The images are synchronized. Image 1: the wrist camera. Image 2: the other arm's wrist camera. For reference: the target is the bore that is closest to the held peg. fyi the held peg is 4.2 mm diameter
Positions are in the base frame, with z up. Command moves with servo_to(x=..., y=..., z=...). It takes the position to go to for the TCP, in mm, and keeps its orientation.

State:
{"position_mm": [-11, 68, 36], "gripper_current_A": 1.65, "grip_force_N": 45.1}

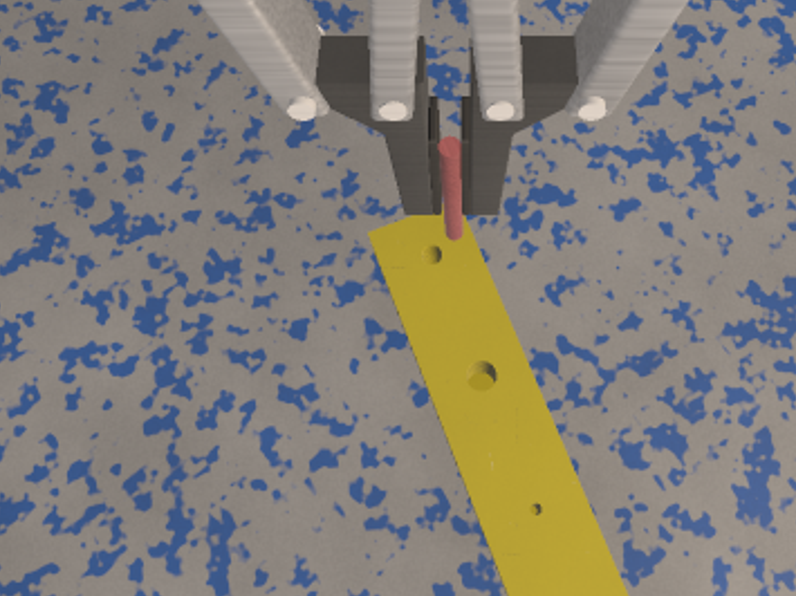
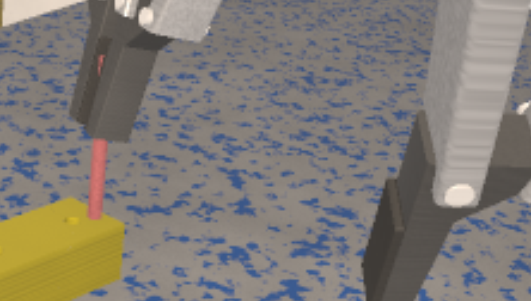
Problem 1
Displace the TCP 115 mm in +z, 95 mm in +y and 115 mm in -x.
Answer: servo_to(x=-126, y=163, z=151)
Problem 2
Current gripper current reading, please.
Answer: 1.65 A
